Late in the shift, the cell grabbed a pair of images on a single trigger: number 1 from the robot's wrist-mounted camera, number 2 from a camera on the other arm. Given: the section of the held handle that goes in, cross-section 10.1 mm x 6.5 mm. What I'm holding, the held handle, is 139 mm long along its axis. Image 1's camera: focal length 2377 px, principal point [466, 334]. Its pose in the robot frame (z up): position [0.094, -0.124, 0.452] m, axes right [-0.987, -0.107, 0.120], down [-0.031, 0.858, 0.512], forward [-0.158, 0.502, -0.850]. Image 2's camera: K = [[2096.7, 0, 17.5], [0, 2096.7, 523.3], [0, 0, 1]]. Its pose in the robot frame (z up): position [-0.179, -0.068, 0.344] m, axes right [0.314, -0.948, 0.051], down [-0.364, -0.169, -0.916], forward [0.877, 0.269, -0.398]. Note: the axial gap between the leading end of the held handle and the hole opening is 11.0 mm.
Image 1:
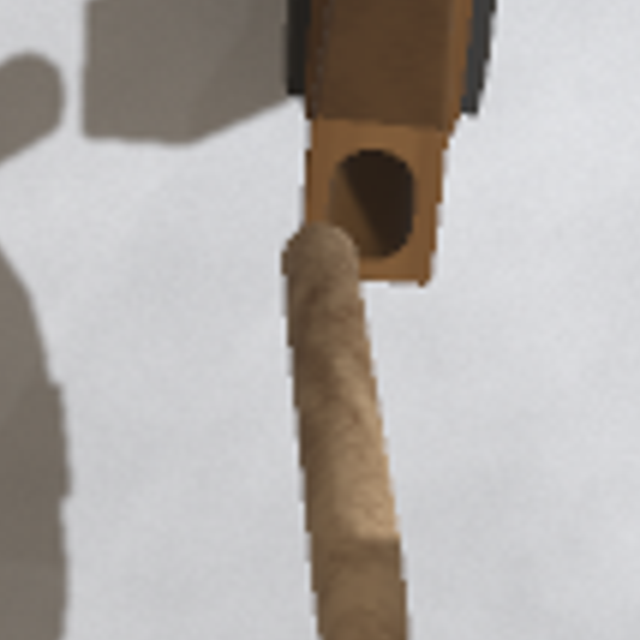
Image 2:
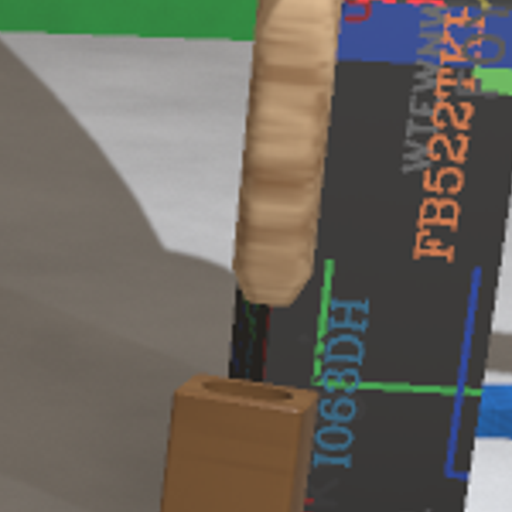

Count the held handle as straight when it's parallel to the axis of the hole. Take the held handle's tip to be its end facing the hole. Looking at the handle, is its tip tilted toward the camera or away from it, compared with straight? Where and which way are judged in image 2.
away
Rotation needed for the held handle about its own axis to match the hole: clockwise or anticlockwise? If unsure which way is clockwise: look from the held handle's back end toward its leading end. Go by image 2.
clockwise
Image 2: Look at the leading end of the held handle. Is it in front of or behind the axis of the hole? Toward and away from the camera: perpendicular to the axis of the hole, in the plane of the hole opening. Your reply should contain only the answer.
behind
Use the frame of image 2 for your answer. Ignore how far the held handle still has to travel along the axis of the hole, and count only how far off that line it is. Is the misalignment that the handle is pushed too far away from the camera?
Yes
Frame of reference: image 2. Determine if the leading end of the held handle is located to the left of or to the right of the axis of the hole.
right
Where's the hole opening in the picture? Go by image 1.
[371, 205]
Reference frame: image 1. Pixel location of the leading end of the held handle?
[317, 252]
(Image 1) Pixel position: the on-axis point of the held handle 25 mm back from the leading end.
[335, 402]
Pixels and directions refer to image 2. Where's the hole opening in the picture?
[247, 390]
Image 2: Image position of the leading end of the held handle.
[268, 300]
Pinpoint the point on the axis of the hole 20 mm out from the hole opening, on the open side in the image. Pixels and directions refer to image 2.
[267, 233]
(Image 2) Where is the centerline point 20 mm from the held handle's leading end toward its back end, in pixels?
[284, 144]
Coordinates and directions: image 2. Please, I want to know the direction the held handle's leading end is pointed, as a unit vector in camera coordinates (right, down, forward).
[-0.05, 0.92, 0.39]
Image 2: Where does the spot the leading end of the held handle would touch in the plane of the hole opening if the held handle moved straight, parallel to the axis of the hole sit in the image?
[258, 385]
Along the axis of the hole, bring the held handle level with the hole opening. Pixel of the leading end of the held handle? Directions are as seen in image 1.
[324, 196]
